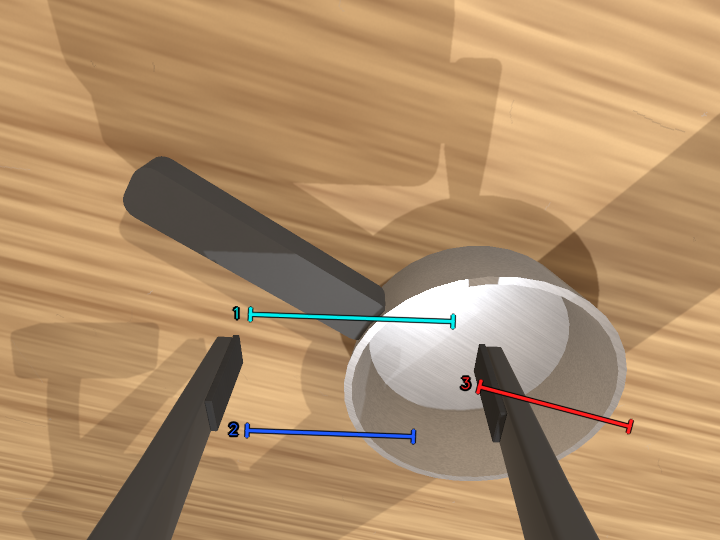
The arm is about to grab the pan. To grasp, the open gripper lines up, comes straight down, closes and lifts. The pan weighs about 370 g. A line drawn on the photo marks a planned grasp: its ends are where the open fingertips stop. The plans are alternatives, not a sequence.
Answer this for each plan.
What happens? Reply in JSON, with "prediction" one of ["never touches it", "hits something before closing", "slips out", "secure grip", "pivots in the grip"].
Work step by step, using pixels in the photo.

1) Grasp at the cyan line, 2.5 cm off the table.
Open fingertips: (250, 314) and (453, 321)
Way in: clear.
The fingers overlap it by 1.5 cm from their tips.
Width at the pads: 2.7 cm
Once gripped, the pads press on it about 15° from head-on.
Weight: about 370 g
Center of mass: (457, 348), 5.4 cm horizontally from the middle of where it's gripped
That's more twist than the pads can resist.
Answer: {"prediction": "pivots in the grip"}

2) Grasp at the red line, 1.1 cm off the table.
Open fingertips: (479, 386) and (629, 426)
Way in: clear.
The fingers overlap it by 2.9 cm from their tips.
Width at the pads: 1.4 cm
Once gripped, the pads press on it about 15° from head-on.
Weight: about 370 g
Center of mass: (457, 348), 6.6 cm horizontally from the middle of where it's gripped
That's more twist than the pads can resist.
Answer: {"prediction": "pivots in the grip"}
